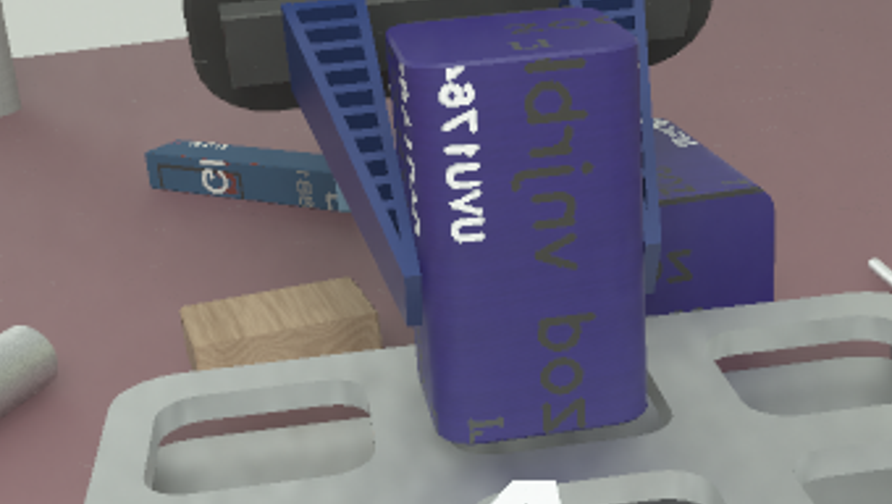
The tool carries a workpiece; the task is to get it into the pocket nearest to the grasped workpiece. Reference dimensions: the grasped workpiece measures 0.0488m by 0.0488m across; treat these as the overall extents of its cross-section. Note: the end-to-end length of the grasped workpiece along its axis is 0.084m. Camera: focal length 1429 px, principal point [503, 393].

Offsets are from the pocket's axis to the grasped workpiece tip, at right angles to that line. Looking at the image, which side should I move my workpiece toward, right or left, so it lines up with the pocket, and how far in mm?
Right, 4.8 mm

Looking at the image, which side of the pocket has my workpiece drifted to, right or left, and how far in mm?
Left, 4.8 mm
